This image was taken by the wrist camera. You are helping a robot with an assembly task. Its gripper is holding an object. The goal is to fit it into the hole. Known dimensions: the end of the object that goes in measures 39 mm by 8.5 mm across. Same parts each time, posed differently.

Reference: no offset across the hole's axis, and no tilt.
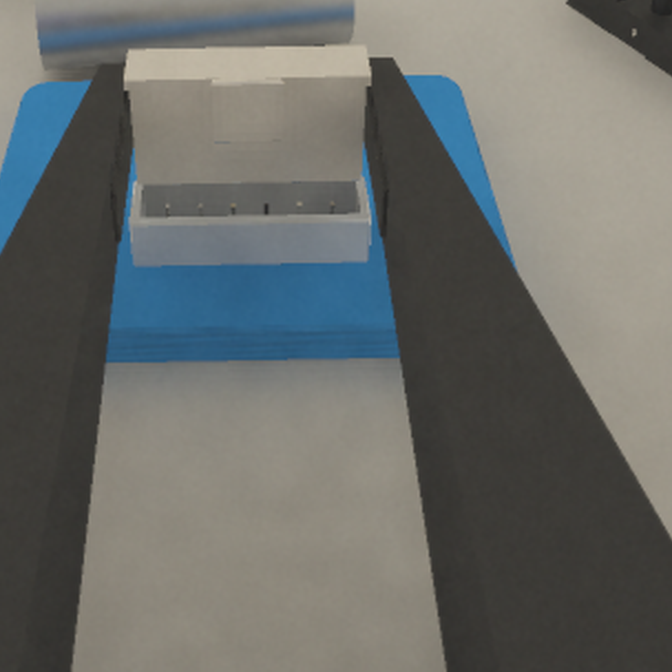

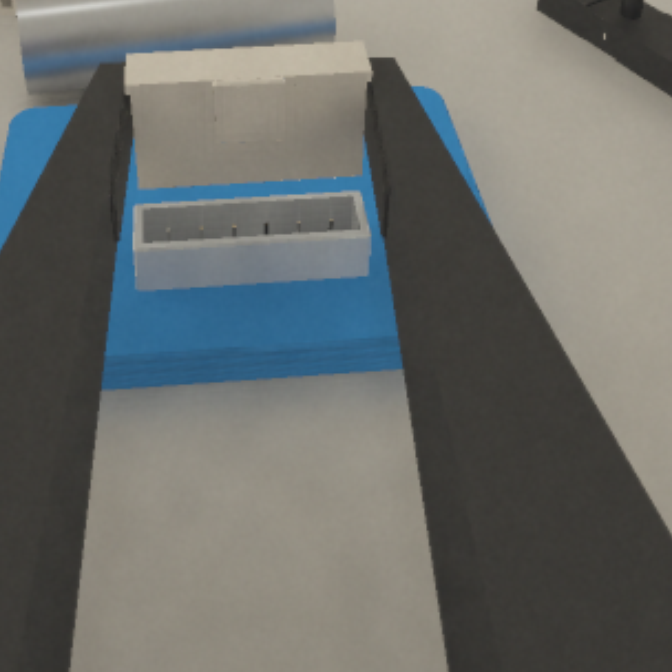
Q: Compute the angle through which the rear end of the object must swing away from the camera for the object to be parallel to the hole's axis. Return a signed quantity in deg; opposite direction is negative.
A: 0.0
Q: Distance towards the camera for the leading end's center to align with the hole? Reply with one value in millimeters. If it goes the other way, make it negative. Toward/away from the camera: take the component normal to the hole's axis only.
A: 0.0

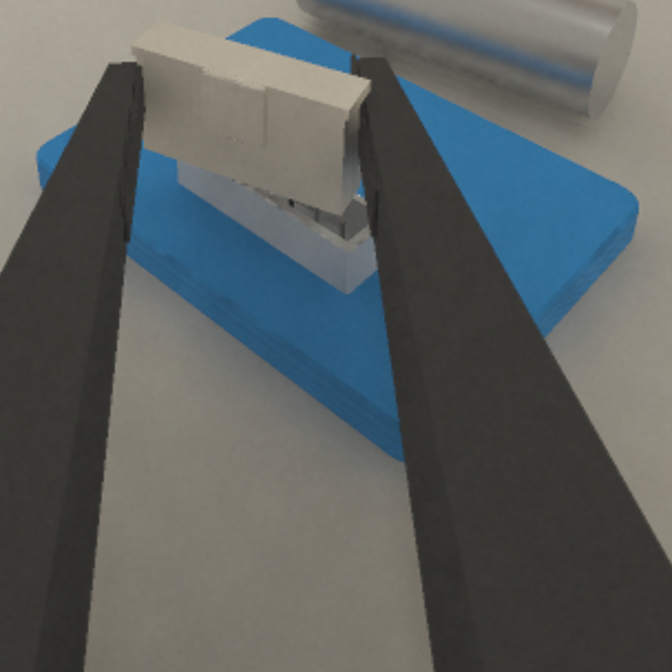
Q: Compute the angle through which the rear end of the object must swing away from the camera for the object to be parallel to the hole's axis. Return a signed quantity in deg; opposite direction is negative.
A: 0.0
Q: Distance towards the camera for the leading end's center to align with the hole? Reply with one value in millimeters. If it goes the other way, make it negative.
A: -2.6

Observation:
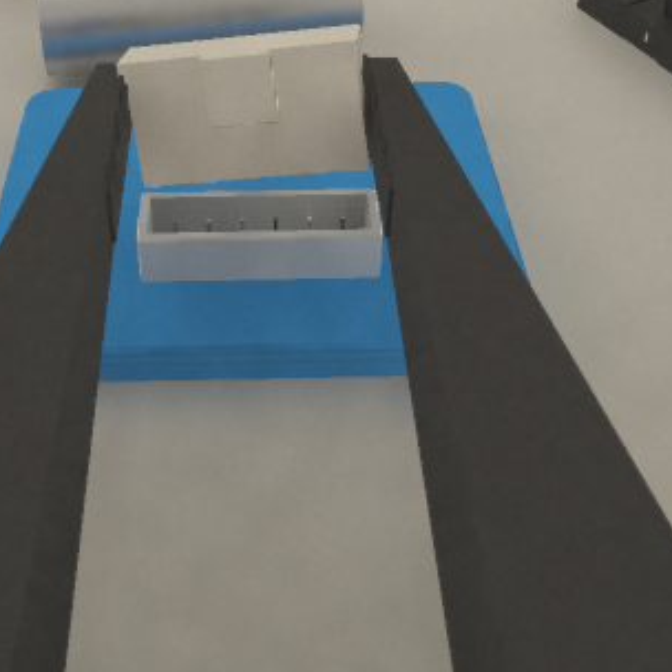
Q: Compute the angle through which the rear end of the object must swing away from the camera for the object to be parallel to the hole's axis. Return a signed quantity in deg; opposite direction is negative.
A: -17.9
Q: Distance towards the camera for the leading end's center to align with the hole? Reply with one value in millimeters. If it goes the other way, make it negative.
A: +0.2

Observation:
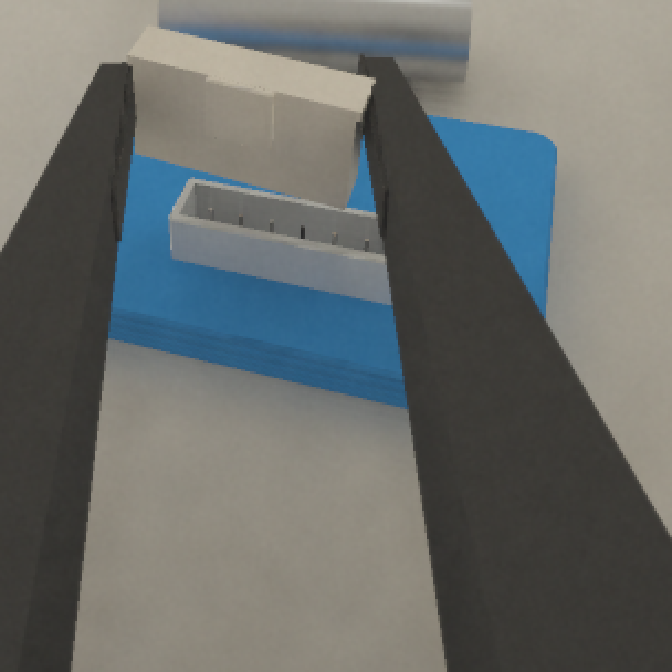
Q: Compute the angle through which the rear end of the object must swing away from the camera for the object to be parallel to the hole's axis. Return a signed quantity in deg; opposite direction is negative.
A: +3.7
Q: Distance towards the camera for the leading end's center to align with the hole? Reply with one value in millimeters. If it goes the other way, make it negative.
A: -0.7

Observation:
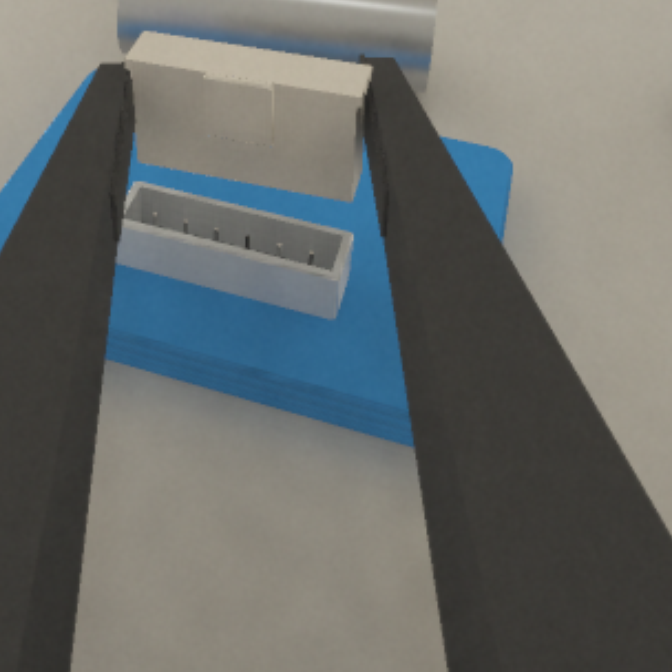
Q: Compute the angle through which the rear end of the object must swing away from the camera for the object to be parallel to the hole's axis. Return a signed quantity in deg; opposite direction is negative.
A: -0.7
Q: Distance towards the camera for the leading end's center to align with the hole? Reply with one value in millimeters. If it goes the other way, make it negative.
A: +2.4

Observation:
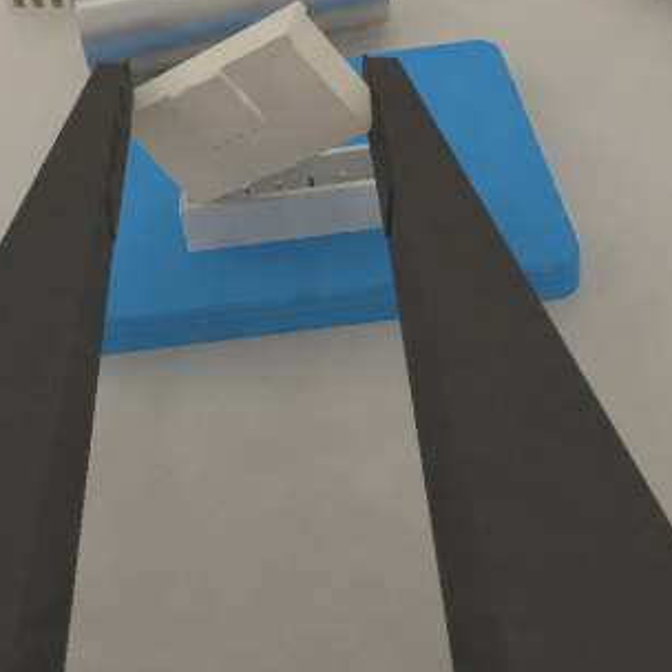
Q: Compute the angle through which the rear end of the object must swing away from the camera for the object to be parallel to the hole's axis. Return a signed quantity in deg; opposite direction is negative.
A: -8.6
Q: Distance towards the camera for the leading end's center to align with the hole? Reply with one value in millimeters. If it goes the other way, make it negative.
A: -7.3

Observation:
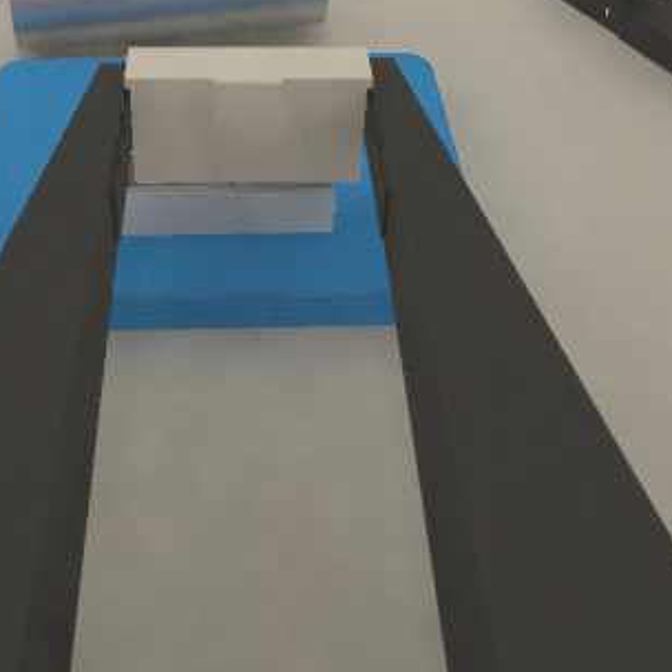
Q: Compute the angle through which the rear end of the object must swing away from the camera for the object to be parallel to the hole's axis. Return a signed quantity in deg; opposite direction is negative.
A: +0.3
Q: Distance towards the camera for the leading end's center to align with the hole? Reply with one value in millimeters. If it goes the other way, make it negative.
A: -3.5
